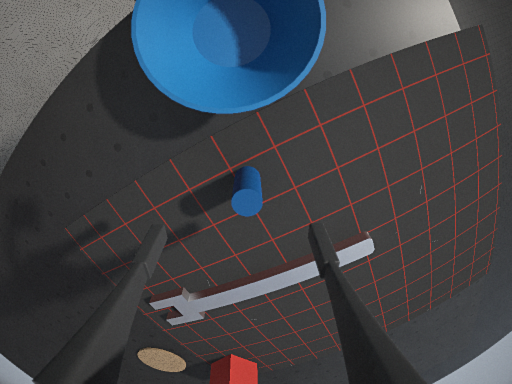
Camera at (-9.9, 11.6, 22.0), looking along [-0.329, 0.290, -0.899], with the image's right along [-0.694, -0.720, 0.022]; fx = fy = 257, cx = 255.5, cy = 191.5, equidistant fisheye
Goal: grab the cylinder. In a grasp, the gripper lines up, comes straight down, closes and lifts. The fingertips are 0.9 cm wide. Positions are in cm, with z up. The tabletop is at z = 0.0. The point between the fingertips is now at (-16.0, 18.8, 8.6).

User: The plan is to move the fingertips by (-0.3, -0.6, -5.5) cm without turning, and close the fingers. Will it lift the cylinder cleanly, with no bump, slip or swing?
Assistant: Yes

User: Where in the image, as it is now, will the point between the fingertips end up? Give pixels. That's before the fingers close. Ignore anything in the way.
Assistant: (247, 191)

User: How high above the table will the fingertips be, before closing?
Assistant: 3.0 cm

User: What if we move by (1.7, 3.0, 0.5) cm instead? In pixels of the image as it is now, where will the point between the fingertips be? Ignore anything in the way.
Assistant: (185, 246)

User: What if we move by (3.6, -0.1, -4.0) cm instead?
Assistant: (204, 170)

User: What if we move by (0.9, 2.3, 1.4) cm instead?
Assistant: (198, 257)

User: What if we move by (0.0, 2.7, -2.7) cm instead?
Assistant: (213, 232)
